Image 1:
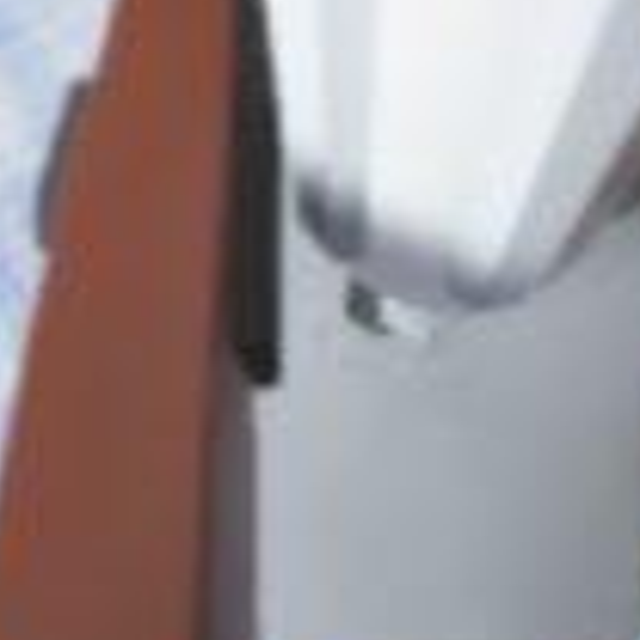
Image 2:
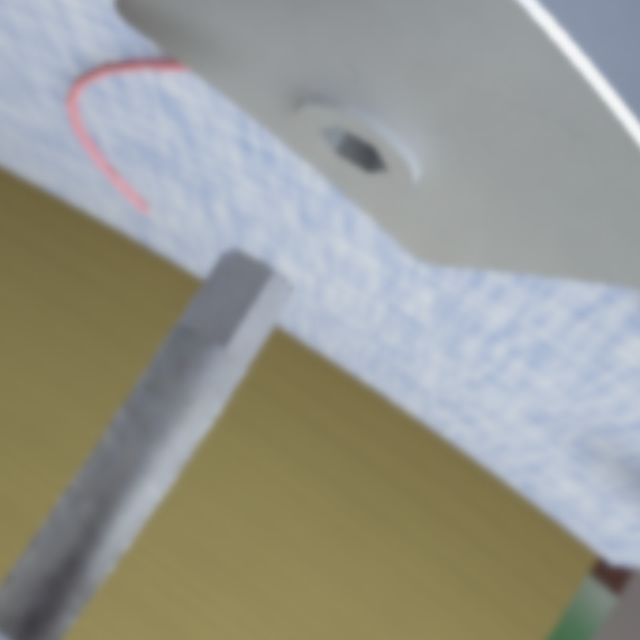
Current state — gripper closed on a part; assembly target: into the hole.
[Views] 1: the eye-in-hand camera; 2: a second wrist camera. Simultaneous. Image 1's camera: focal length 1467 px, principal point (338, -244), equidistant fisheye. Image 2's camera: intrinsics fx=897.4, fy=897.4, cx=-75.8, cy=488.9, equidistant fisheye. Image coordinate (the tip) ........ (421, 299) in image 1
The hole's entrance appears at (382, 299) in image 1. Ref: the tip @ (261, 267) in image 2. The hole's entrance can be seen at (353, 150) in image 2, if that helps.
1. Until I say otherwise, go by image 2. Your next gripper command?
Twist the part 4° clockwise, as seen from its rear end. Move the part 1.9 mm to the right and 4.6 mm further from the camera. Then guide it straight in.
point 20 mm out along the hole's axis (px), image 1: (386, 260)
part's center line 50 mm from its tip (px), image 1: (457, 155)
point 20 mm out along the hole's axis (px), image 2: (265, 294)
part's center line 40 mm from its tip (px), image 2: (50, 585)
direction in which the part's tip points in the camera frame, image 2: [0.53, -0.82, -0.19]
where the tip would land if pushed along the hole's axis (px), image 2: (347, 127)
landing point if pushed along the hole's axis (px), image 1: (413, 331)
